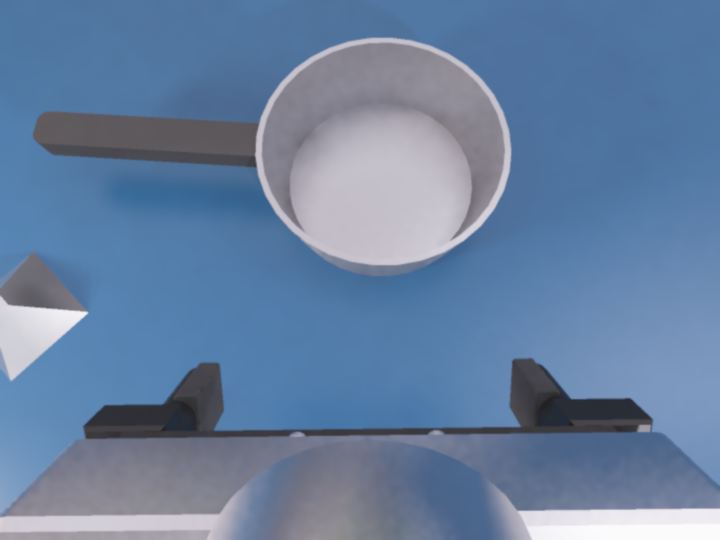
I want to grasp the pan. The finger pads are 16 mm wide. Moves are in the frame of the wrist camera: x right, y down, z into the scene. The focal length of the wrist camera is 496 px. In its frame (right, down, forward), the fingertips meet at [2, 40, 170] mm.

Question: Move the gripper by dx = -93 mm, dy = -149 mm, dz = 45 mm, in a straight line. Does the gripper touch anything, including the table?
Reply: No.

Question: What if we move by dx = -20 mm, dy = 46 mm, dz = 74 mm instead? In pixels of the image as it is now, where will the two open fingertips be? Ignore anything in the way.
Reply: [224, 444] and [424, 442]

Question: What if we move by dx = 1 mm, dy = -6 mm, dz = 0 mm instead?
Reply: [224, 368] and [512, 365]

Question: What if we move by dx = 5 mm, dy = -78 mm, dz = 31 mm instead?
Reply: [256, 176] and [499, 172]
